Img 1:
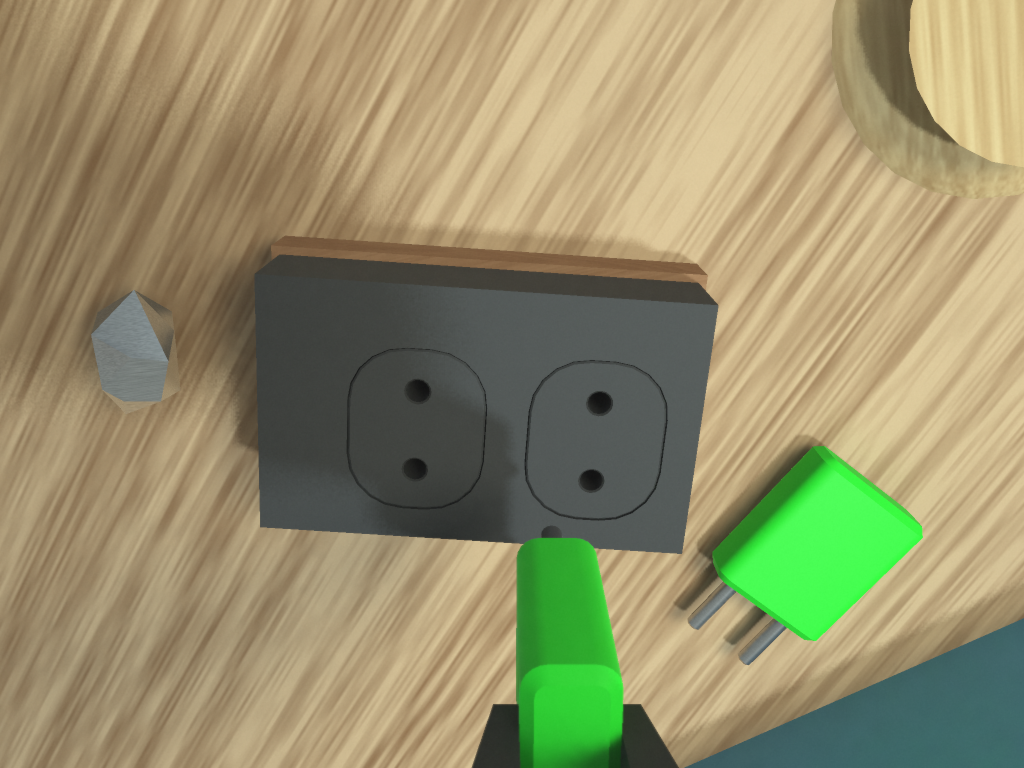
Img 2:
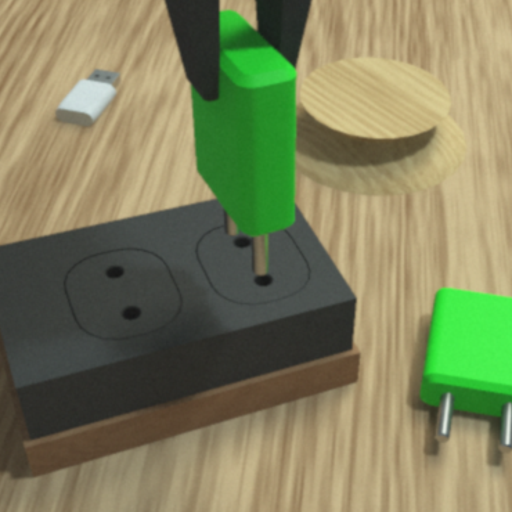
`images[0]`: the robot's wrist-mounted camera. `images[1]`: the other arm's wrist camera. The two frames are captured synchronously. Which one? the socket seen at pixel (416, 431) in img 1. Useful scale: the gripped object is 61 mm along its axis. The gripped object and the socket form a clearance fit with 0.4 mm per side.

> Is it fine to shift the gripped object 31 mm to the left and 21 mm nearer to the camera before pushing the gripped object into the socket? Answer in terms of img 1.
Not yet. Tilt the gripped object's back end 2° further from the camera, pivoting on its tip. Roll it 4° clockwise, as seen from its back end. Then make that move, and guide it straight in.
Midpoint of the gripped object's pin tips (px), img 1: (550,575)
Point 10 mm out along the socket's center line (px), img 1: (411,448)
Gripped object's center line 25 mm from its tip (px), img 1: (557,641)
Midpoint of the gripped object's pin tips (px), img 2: (246,251)
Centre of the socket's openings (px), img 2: (122,291)
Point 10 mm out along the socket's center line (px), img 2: (118,266)
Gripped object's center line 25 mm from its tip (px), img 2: (243,174)
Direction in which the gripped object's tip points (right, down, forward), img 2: [-0.04, 0.73, 0.68]
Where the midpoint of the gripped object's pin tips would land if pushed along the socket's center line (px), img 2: (247,312)
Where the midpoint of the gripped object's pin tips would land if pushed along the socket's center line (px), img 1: (546,523)
